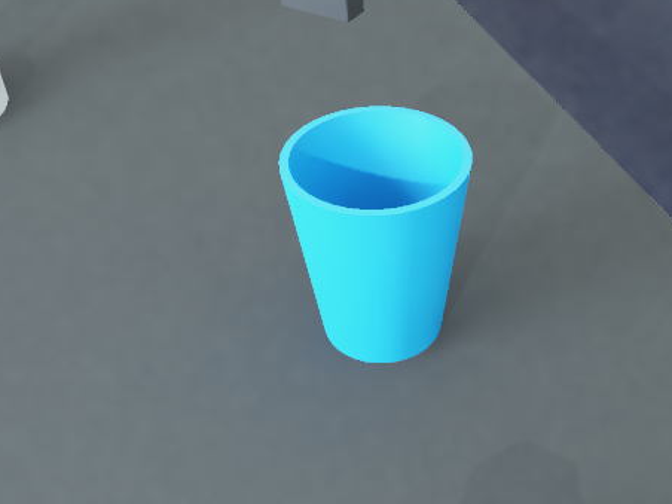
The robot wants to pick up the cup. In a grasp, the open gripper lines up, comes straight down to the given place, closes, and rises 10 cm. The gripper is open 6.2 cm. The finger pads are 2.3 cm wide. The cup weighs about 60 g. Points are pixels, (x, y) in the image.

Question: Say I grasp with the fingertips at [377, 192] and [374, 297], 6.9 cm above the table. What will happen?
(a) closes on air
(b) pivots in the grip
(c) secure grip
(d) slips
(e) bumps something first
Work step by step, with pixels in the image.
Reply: Way in: clear.
The fingers overlap it by 1.9 cm from their tips.
Width at the pads: 0.7 cm
Once gripped, the pads press on it about 10° from head-on.
Weight: about 60 g
Center of mass: [379, 248], 3.4 cm horizontally from the middle of where it's gripped
The pads can hold that.
Answer: c
